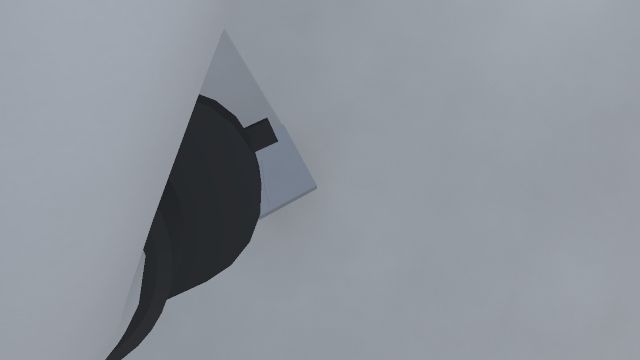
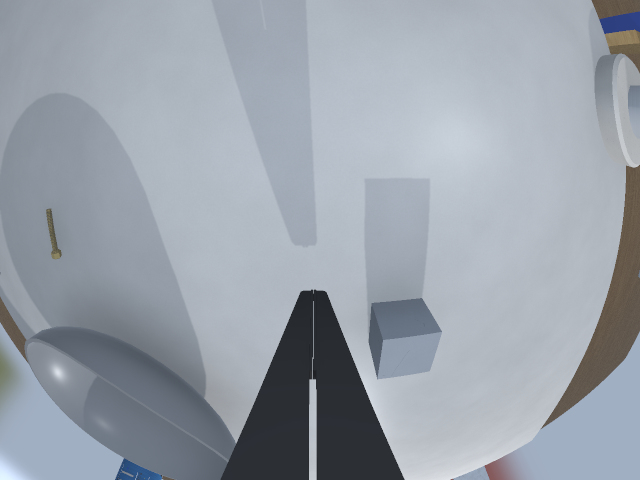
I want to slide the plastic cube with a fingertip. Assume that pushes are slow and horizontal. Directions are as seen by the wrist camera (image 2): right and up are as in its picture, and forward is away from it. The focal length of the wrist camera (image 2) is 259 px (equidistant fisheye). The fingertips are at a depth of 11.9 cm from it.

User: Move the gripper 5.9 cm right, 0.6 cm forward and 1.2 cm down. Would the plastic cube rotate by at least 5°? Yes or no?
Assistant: Yes
